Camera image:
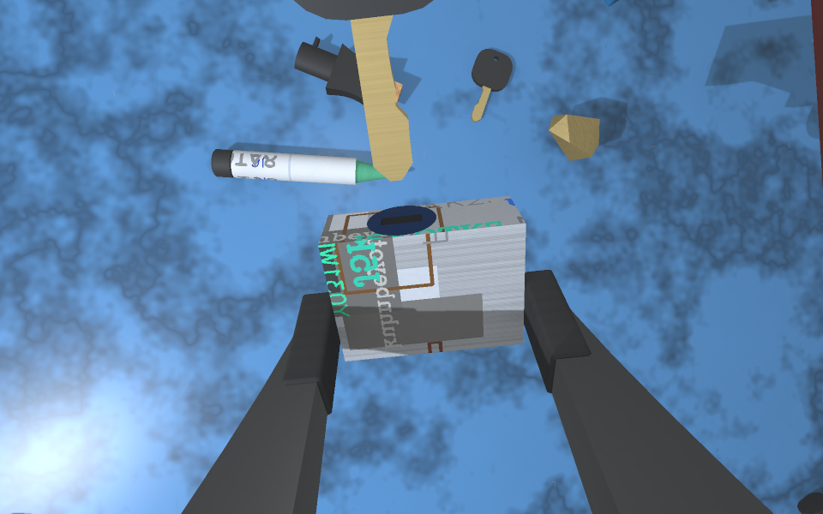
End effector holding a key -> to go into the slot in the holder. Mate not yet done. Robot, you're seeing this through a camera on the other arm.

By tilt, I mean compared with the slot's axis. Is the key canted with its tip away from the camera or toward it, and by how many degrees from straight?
Tip away from the camera, 5°

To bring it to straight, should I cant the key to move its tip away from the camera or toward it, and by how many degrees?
Tip toward the camera, 5°

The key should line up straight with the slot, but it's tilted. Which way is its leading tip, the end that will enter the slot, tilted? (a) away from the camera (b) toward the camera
a
